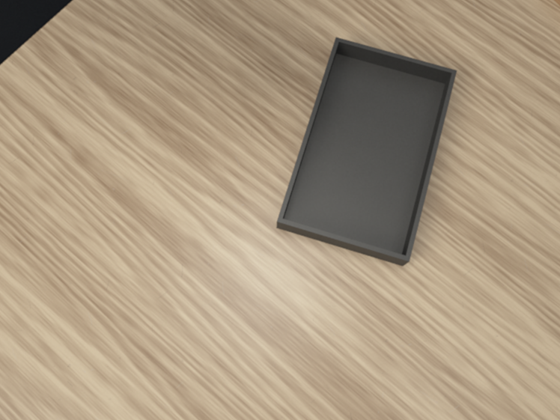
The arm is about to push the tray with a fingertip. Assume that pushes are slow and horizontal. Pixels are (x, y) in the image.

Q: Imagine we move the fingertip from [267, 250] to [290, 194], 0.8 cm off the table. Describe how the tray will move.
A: It slides, and turns clockwise by about 10° (seen from above).
